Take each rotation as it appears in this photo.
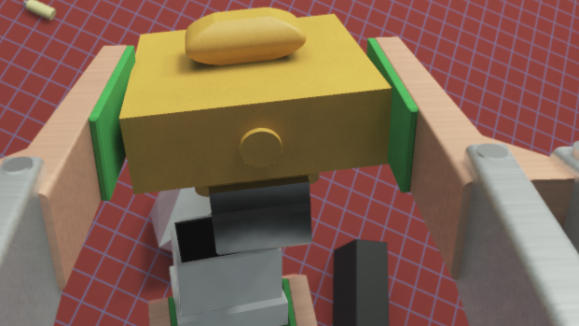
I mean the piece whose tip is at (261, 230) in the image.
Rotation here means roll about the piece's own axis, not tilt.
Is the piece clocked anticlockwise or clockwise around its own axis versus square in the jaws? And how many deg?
anticlockwise, 5°

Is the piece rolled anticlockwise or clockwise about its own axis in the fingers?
anticlockwise
